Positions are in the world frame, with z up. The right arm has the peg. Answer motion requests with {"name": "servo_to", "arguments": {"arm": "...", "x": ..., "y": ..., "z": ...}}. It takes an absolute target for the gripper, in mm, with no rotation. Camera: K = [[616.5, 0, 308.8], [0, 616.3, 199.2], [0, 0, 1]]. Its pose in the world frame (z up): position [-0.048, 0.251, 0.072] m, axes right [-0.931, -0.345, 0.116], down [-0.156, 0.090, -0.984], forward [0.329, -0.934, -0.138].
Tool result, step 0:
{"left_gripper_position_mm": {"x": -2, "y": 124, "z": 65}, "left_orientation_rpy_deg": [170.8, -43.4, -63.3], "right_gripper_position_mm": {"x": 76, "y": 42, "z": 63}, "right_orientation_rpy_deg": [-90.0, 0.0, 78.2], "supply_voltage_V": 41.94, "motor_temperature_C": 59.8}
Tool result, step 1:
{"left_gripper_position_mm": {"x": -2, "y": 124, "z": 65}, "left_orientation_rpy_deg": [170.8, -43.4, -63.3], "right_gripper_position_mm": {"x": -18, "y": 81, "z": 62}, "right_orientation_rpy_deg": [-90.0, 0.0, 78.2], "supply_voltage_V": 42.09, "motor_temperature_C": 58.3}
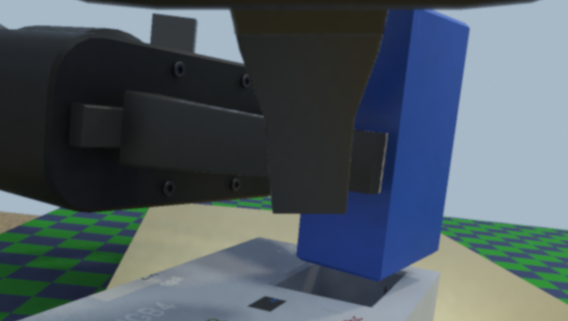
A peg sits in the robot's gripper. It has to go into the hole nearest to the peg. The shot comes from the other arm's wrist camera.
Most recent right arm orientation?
[-90.0, 0.0, 78.2]
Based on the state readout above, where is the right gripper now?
{"x": -18, "y": 81, "z": 62}
